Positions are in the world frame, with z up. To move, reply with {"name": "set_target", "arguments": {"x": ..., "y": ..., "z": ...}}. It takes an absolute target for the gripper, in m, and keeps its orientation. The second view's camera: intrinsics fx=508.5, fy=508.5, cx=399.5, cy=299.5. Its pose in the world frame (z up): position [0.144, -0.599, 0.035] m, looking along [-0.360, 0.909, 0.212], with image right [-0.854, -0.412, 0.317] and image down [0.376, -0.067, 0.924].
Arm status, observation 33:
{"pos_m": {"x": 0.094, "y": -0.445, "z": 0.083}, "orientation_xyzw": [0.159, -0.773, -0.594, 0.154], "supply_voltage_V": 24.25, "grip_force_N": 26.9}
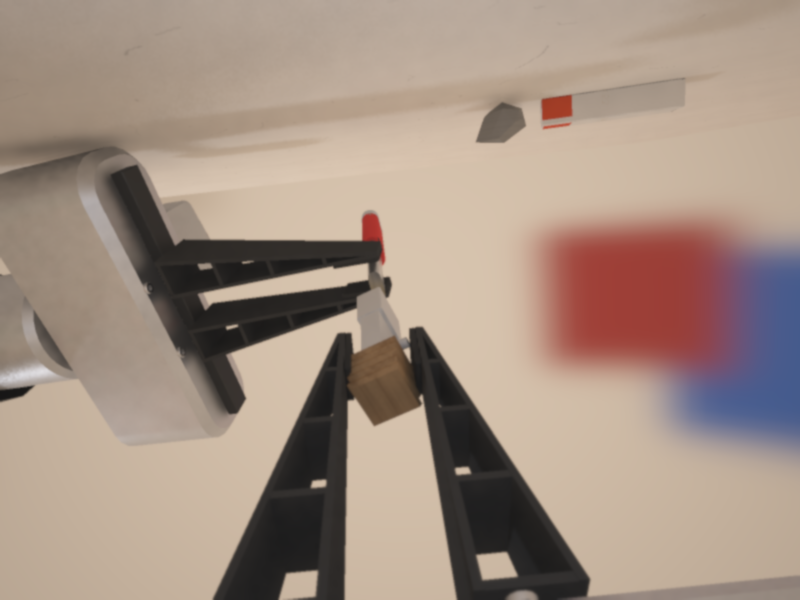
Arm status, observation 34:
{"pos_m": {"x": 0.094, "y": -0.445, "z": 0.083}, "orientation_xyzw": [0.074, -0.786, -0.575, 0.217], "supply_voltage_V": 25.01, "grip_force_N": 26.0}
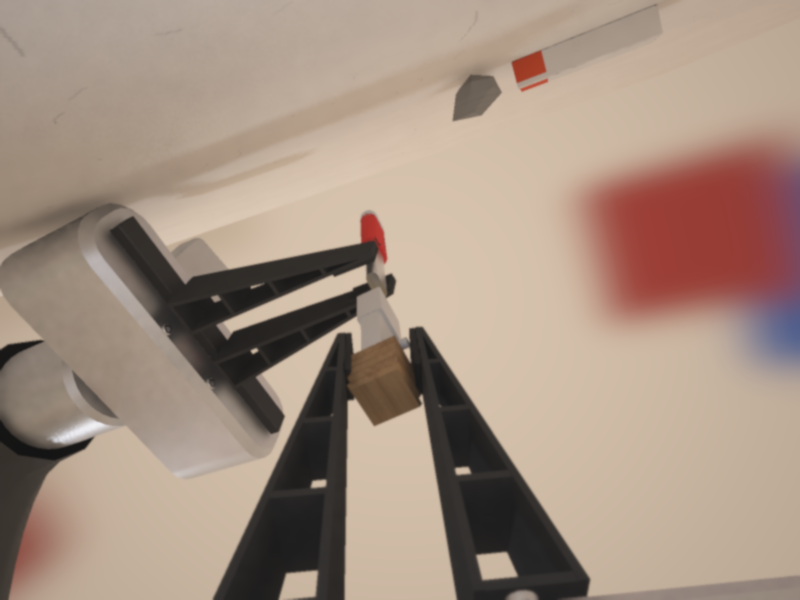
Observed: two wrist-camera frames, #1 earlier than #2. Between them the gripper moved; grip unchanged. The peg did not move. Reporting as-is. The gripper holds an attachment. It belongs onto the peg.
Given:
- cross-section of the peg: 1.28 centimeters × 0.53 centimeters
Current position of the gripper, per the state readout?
{"x": 0.094, "y": -0.445, "z": 0.083}
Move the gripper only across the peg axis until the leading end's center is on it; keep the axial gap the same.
{"name": "set_target", "arguments": {"x": 0.094, "y": -0.445, "z": 0.083}}
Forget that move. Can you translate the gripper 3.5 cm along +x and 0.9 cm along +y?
{"name": "set_target", "arguments": {"x": 0.129, "y": -0.436, "z": 0.083}}
